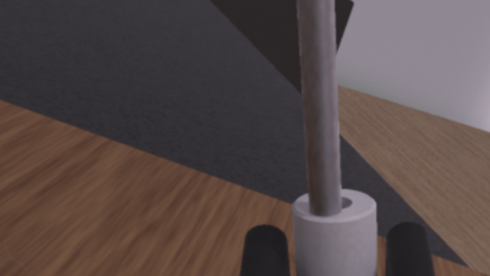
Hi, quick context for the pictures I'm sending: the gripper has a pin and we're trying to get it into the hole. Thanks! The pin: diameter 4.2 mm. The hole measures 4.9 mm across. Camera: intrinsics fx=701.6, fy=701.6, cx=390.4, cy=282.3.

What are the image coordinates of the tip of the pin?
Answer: (325, 210)
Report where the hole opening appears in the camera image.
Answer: (334, 202)
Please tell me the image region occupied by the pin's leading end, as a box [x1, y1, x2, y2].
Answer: [309, 204, 341, 216]
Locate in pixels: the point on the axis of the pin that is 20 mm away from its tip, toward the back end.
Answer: (317, 48)
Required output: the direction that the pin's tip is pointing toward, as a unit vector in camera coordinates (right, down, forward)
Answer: [0.00, 0.88, 0.48]
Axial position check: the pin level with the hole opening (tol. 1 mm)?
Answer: Yes
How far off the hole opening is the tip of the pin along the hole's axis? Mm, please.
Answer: 0.1 mm
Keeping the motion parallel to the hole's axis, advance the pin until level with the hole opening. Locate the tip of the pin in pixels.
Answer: (325, 210)
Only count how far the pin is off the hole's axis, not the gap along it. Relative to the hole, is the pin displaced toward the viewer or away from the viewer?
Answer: Toward the viewer
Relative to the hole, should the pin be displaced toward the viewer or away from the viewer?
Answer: Away from the viewer
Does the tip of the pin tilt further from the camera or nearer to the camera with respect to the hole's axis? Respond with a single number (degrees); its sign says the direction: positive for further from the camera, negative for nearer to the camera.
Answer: 0
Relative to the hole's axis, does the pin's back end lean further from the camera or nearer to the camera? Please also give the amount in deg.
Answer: 0°
